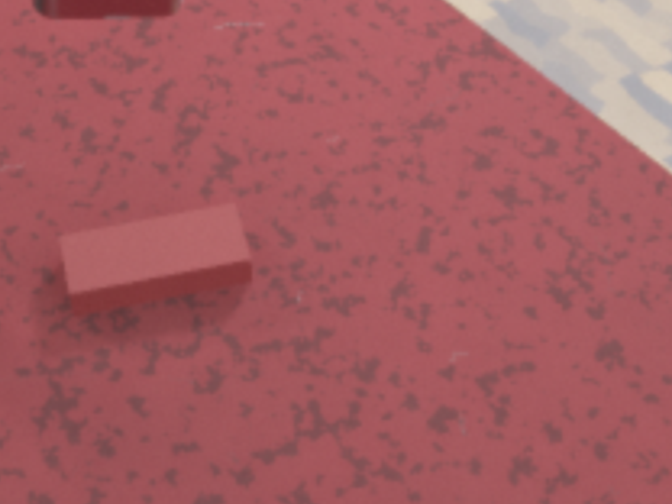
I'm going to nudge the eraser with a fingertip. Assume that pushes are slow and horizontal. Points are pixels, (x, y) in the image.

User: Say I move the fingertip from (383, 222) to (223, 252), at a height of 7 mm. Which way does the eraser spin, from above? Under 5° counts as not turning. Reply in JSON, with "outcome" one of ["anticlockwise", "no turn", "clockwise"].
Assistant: {"outcome": "no turn"}
